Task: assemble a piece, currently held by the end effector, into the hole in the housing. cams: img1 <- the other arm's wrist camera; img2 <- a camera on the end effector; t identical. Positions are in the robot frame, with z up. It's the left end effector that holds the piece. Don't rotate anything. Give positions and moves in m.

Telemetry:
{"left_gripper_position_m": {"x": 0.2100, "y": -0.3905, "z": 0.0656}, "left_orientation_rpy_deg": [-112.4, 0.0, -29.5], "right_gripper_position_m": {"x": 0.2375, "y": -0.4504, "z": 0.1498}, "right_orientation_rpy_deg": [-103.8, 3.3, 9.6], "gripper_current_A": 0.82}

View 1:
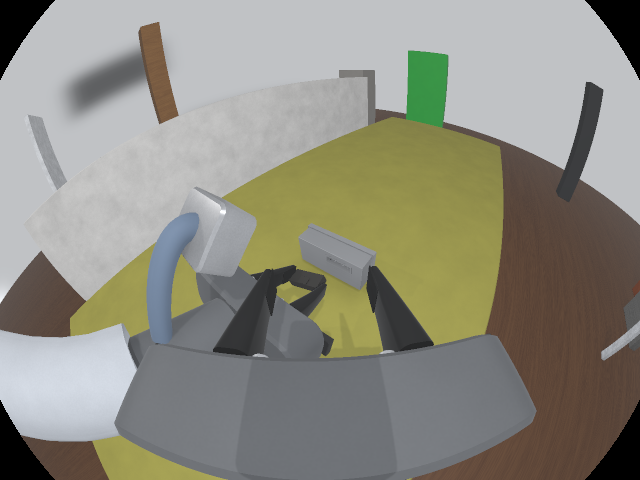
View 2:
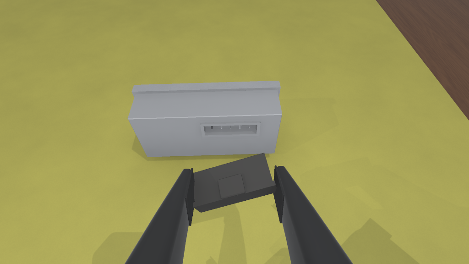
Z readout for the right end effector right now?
0.1498
